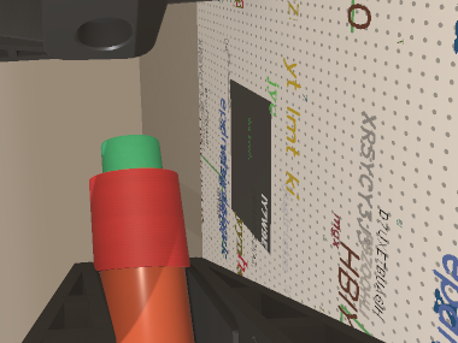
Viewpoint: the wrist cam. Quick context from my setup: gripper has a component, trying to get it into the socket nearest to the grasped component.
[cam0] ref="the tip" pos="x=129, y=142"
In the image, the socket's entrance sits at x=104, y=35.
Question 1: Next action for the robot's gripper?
Swing the component's tail end 4 deg towards the camera, pivoting on its tip. Move the component 4.1 mm left and 9.9 mm towards the camera. Then slide it straight in.
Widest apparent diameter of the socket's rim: 57 px
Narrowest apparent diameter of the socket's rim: 30 px
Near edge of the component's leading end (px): x=129, y=134
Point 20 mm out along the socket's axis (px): x=110, y=95
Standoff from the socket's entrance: 30.4 mm
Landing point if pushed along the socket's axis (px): x=119, y=50
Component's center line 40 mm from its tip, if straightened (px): x=146, y=299
